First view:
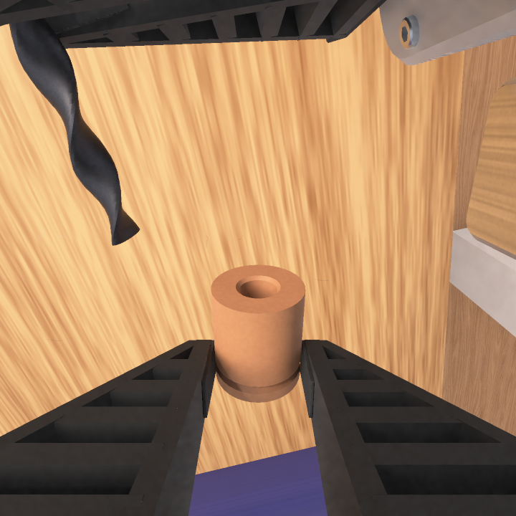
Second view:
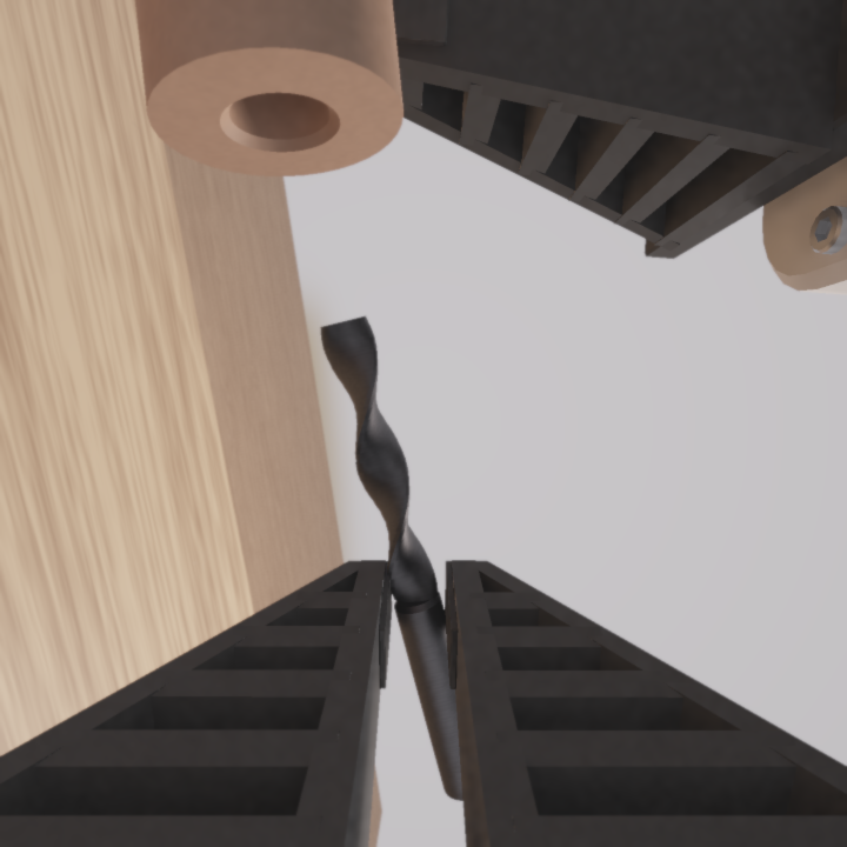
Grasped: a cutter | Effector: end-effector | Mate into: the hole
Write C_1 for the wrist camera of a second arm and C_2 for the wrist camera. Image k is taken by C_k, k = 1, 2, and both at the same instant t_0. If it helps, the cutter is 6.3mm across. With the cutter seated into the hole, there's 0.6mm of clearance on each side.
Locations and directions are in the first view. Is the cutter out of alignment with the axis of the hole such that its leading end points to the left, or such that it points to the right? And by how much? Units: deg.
right, 12°
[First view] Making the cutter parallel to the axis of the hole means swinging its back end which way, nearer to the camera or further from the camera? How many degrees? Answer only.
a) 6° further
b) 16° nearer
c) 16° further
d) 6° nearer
a
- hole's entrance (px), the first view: [258, 286]
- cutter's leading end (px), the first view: [126, 236]
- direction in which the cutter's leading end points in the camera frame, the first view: [0.18, 0.81, 0.55]
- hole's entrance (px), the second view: [281, 125]
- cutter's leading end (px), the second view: [343, 321]
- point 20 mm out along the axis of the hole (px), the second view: [308, 382]
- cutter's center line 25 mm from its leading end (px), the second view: [394, 514]
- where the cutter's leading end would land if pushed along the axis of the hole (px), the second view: [333, 226]
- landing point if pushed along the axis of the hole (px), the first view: [135, 288]
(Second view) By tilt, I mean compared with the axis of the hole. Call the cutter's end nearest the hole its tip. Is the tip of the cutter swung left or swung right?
It's swung left.
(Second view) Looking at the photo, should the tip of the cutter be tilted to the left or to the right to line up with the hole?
To the right.
